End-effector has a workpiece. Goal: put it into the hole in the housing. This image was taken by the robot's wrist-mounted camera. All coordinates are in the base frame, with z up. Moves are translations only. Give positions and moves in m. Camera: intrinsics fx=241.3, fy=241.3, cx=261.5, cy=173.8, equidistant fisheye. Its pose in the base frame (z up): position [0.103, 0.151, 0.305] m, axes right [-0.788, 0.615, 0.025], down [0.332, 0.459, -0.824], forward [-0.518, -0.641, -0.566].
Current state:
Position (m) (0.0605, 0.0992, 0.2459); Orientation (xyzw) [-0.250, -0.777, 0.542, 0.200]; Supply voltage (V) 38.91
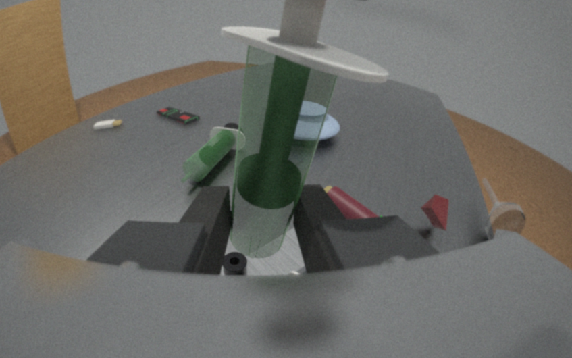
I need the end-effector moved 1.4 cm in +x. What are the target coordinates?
(0.0745, 0.0992, 0.2459)

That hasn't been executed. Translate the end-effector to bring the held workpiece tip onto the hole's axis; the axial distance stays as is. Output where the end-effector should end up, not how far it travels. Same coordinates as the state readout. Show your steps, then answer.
Now at (0.0605, 0.0992, 0.2459)
Move by (0.0058, -0.0061, 0.0000)
x: 0.0605 + 0.0058 = 0.0663
y: 0.0992 - 0.0061 = 0.0931
z: 0.2459 + 0.0000 = 0.2459
Answer: (0.0663, 0.0931, 0.2459)
